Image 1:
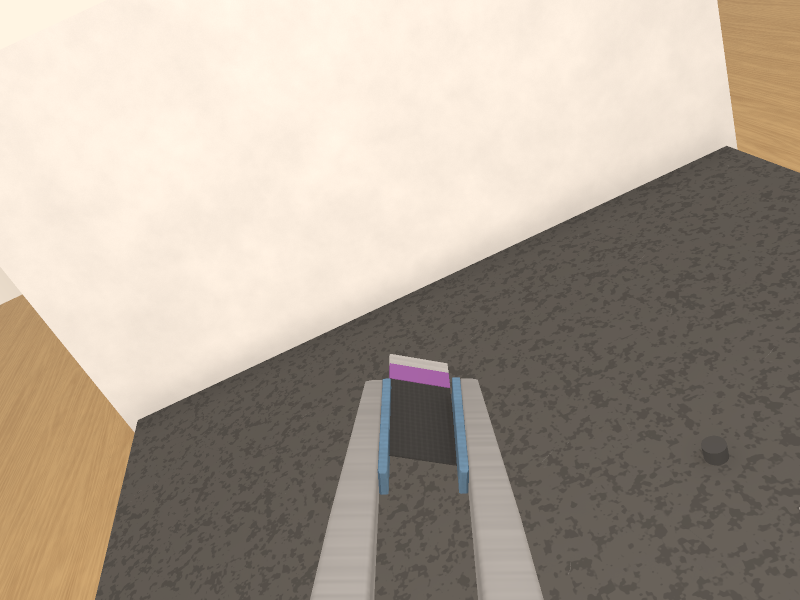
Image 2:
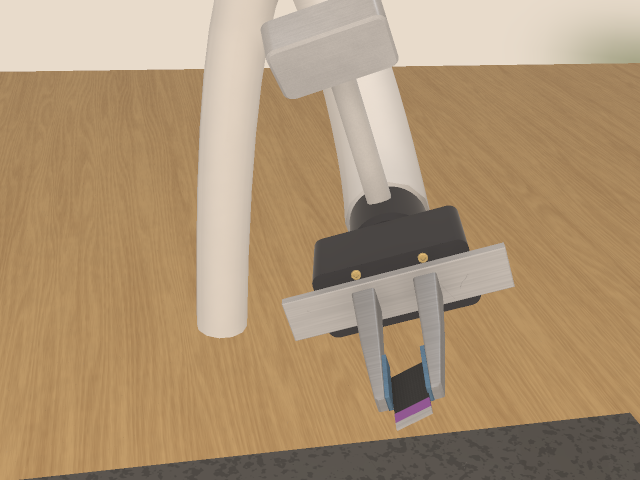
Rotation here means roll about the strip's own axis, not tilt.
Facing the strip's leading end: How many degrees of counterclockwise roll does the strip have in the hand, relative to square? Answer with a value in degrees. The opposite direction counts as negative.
+15

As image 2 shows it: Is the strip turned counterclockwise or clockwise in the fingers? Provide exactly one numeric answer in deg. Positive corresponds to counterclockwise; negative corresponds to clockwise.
+15
